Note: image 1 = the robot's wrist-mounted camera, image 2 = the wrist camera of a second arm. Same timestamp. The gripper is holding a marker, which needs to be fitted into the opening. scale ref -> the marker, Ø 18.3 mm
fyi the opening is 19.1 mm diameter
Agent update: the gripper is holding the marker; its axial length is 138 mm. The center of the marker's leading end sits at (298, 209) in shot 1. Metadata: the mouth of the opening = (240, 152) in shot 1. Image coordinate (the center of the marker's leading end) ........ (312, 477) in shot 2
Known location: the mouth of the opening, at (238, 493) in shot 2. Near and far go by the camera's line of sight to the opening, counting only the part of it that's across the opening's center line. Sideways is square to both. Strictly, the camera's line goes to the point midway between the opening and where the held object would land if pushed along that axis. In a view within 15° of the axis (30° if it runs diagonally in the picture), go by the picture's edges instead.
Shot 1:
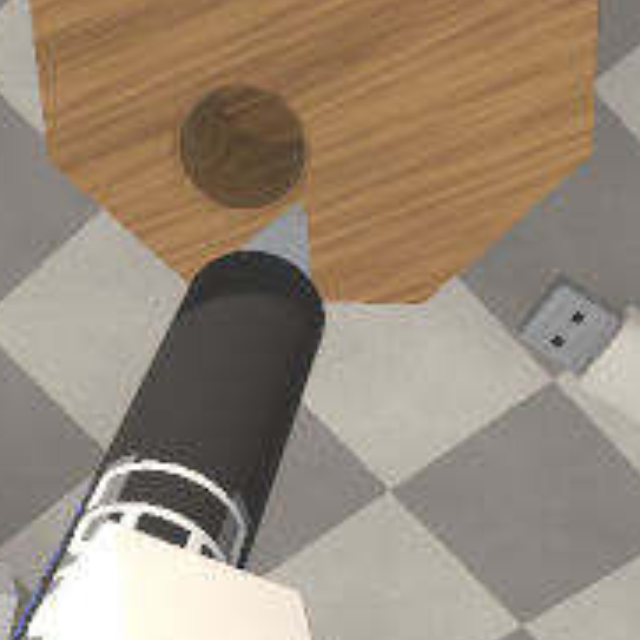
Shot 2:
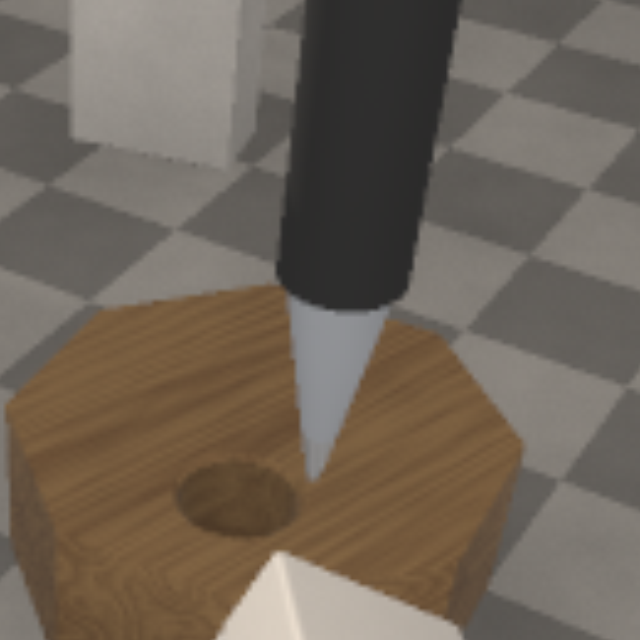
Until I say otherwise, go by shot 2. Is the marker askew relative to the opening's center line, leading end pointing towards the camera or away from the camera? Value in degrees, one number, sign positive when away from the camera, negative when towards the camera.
0
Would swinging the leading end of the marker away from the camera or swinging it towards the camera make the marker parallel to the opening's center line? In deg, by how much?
0°
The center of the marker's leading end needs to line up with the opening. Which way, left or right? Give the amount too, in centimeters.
Left, 1.12 cm
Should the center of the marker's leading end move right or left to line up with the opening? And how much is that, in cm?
Left, 1.12 cm
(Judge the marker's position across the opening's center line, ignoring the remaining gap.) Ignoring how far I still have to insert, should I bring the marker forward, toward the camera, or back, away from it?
I should bring it back.
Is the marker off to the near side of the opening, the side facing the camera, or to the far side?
near
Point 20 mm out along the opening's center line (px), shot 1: (213, 202)
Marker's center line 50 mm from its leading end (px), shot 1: (233, 365)
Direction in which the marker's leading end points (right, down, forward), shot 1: [0.29, -0.49, 0.82]
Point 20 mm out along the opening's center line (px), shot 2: (248, 390)
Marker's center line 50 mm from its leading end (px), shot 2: (356, 180)
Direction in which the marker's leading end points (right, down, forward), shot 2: [-0.01, 0.70, 0.72]
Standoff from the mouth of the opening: 0.65 cm
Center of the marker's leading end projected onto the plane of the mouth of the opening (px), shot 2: (308, 509)
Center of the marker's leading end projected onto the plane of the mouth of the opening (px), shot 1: (305, 192)
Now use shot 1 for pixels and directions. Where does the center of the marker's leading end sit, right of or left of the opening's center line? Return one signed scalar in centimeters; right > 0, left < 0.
1.13
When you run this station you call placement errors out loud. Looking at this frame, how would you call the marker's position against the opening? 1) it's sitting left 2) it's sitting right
2
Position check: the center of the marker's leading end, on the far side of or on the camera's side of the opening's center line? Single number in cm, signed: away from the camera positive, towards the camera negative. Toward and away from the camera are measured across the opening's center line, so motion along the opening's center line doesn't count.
0.15
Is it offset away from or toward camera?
Away
